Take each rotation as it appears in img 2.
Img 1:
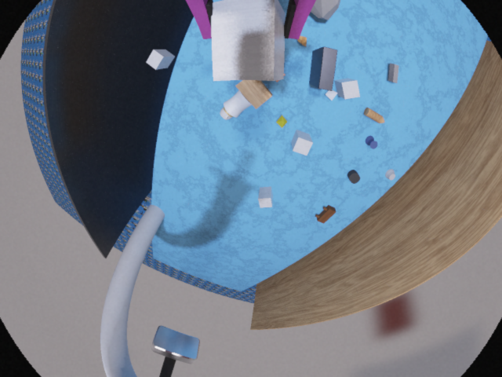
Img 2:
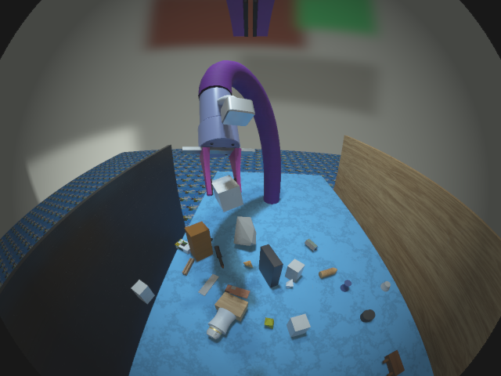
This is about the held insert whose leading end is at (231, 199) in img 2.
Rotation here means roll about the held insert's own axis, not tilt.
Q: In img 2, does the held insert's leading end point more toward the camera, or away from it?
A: toward

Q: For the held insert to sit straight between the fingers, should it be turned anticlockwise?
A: no
